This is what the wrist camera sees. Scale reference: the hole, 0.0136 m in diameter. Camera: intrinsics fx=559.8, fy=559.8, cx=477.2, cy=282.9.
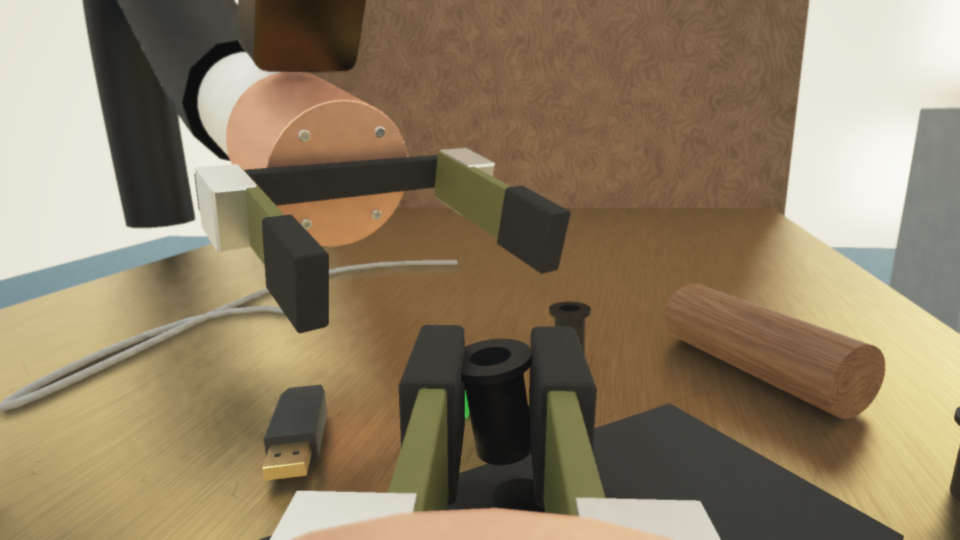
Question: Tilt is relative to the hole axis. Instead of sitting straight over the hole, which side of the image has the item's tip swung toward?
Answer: Right

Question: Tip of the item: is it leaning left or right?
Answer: Right.

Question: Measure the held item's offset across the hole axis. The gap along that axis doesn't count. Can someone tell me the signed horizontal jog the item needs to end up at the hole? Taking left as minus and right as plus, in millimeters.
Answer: +4 mm

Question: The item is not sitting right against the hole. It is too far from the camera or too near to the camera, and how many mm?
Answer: Too far from the camera, by 4 mm.

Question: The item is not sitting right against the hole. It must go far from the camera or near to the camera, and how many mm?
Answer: Near to the camera, by 4 mm.
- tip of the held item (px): (504, 447)
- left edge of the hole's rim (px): (491, 496)
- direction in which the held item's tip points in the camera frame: [0.15, 0.94, 0.30]
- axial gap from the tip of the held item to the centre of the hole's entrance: 10 mm
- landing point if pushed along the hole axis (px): (505, 485)
